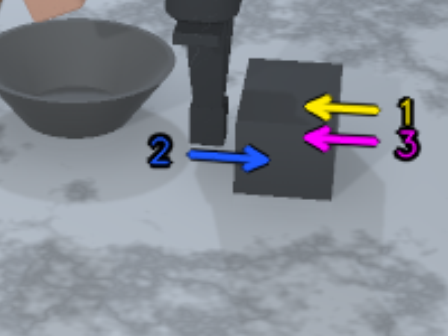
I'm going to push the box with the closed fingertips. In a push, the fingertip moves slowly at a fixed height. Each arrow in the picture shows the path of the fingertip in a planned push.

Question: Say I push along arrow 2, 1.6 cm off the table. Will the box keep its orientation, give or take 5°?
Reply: No
